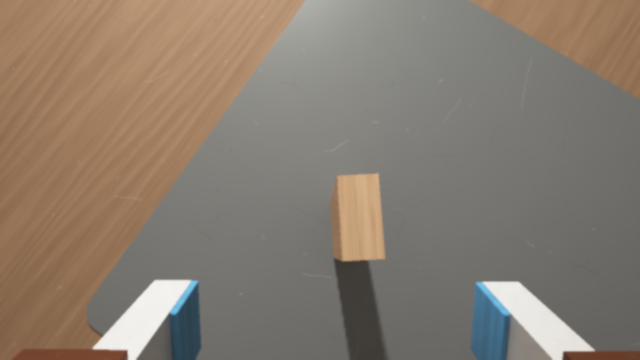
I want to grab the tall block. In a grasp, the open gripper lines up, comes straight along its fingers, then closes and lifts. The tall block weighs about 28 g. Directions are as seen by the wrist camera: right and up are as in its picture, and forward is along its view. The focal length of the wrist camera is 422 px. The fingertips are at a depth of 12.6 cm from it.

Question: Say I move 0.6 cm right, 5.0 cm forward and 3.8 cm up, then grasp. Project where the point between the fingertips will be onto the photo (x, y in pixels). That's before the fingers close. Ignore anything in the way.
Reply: (346, 185)

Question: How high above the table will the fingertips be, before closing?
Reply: 7.6 cm

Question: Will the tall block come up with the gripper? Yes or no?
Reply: Yes

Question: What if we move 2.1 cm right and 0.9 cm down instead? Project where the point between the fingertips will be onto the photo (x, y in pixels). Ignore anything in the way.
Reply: (408, 345)

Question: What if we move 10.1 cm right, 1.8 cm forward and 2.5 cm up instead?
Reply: (631, 225)
